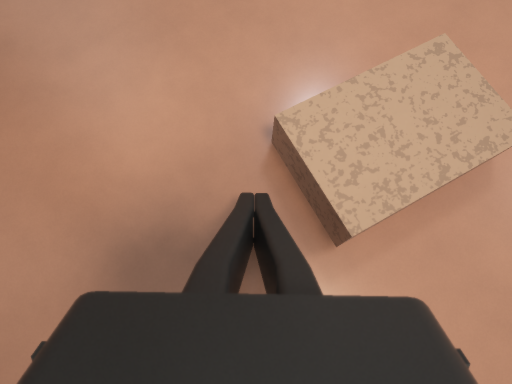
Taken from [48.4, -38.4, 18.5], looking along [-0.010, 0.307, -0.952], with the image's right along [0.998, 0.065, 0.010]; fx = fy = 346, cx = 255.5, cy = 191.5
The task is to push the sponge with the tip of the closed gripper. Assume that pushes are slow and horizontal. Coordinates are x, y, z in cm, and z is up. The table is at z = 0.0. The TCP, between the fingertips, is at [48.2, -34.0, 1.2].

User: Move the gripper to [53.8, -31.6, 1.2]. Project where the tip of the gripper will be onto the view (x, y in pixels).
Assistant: [361, 176]

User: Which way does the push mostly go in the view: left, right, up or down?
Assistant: right

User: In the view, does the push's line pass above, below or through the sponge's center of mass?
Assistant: Below it

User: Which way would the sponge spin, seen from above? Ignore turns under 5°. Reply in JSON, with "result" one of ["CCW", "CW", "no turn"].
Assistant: {"result": "CCW"}

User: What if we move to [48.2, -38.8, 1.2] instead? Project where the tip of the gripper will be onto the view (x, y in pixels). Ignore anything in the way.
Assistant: [247, 310]

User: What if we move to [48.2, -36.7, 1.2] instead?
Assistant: [250, 265]

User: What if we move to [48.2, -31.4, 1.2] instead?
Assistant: [257, 165]

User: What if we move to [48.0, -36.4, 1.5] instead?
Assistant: [245, 259]

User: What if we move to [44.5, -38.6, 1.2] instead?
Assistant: [169, 301]
